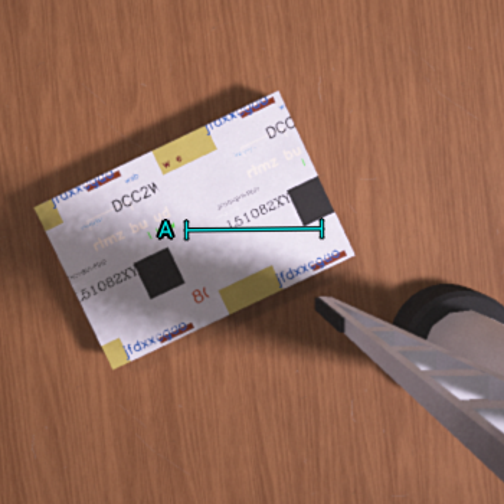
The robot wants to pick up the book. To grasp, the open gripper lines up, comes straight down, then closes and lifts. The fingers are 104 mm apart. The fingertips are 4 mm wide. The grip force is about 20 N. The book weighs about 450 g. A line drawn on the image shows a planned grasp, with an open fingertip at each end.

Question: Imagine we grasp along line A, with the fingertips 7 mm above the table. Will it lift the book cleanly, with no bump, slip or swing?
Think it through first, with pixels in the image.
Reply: Open fingertips: [186, 230] and [321, 228]
Way in: a finger hits the book at [331, 234].
Answer: No.
